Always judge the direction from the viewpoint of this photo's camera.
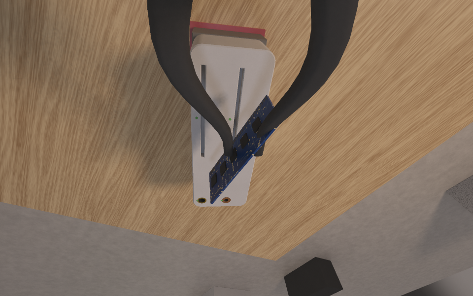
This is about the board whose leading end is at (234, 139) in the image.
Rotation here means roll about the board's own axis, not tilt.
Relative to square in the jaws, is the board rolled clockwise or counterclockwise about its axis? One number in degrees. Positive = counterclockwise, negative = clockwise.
-32
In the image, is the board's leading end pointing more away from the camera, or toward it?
Away
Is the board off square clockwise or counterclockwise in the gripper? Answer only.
Clockwise
